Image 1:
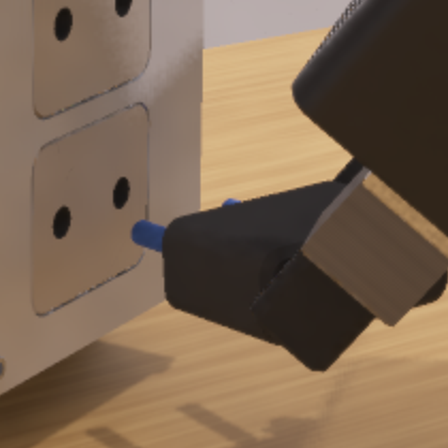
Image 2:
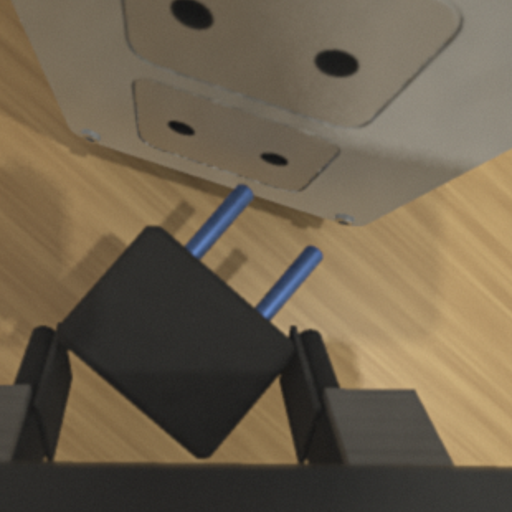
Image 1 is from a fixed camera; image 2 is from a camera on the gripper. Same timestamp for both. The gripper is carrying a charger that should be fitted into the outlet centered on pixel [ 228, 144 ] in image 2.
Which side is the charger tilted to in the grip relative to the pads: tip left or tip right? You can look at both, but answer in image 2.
Right

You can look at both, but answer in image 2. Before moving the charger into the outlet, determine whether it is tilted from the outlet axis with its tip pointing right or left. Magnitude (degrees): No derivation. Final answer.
Right, 23°

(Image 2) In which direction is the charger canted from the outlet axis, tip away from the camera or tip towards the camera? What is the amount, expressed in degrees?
Away, 7°

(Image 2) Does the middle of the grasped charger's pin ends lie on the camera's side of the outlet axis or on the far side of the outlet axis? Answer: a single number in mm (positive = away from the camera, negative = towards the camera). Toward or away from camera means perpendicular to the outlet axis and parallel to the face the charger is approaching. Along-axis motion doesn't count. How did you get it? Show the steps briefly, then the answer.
Image 2: tip at (281,220), outlet at (228,144)
Image 1: tip at (184,221), outlet at (92,207)
Let g be the gap along the axis, d the offset away from image 2's camera, and s the offset to the right in image 2
s ≈ 14.8 mm
In image 2 it looks 10.6 mm out along the axis: 0.93 g + 0.37 d - 0.03 s = 10.6
In image 1 it looks -0.9 mm across the axis (down is positive): 0.89 d - 0.45 s = -0.9
Solving: g = 9.3 mm, d = 6.5 mm
Answer: 6.5
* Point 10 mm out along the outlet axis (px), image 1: (142,217)
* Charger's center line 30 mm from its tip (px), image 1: (292,255)
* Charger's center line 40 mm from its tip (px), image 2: (155,367)
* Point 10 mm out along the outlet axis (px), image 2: (212,194)
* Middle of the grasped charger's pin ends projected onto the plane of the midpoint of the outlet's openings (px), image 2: (295,176)
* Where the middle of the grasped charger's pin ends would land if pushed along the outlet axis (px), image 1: (138,211)
